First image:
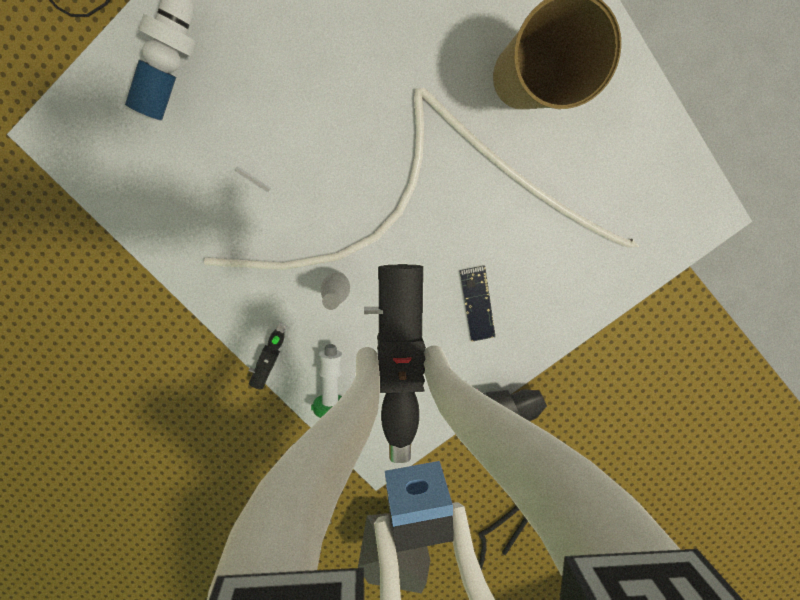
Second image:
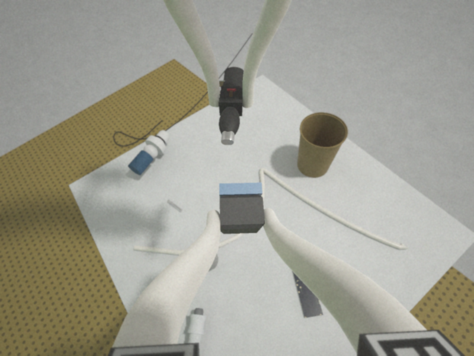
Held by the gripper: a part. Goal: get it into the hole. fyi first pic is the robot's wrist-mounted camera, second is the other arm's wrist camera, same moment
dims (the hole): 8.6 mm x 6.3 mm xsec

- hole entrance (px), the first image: (417, 486)
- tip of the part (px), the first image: (400, 458)
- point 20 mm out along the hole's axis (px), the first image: (414, 450)
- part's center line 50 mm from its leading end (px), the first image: (400, 319)
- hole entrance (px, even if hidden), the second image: (239, 188)
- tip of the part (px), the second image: (227, 142)
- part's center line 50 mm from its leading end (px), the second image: (232, 86)
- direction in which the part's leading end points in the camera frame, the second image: [-0.06, 0.82, -0.57]
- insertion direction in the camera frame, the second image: [0.04, 0.94, -0.35]
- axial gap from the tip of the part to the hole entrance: 25.7 mm
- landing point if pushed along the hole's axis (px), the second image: (228, 184)
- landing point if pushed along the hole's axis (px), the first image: (404, 506)
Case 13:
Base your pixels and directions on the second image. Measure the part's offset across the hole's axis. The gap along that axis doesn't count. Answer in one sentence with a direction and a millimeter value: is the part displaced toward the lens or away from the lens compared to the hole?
It is displaced 7.9 mm toward the lens.
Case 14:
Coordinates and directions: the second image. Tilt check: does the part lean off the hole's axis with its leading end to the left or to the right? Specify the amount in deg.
left, 5 degrees
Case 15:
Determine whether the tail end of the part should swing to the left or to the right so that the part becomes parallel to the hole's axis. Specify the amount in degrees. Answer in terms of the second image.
left, 5 degrees
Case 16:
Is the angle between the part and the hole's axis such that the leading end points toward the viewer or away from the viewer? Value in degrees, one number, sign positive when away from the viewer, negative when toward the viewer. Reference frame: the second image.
-14
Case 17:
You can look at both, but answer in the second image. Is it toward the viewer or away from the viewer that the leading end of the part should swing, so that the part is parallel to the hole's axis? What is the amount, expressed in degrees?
away, 14 degrees
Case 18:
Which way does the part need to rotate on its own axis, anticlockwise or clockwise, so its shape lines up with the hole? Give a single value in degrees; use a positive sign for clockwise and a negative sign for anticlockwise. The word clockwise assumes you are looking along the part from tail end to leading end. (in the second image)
-4
